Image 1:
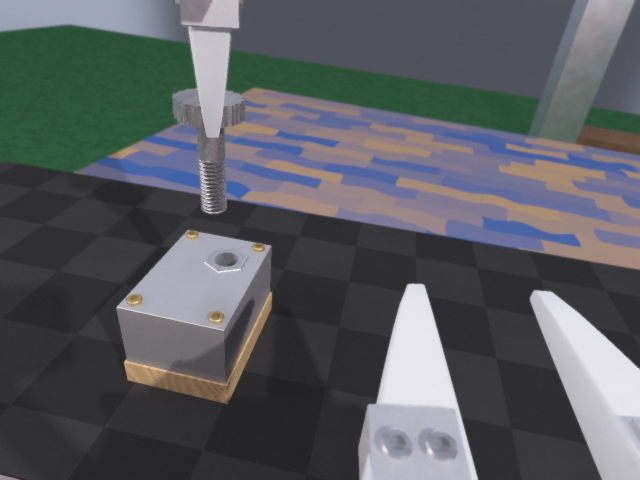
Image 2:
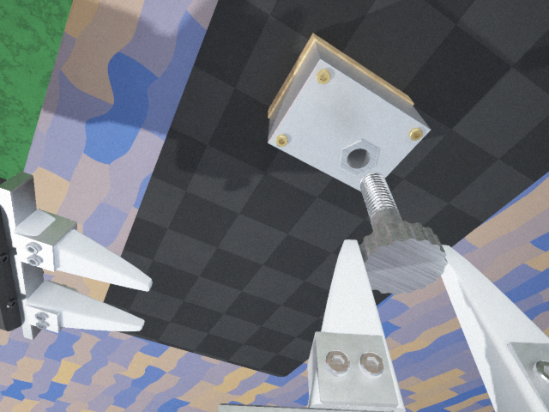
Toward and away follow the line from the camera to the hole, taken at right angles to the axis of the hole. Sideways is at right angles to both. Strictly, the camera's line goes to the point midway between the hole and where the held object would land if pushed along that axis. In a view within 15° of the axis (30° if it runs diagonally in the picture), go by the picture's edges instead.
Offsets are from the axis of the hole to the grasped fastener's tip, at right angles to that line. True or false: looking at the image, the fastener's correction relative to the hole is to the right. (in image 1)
True
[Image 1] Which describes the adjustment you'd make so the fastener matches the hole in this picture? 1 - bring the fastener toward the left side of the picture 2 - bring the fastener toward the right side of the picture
2
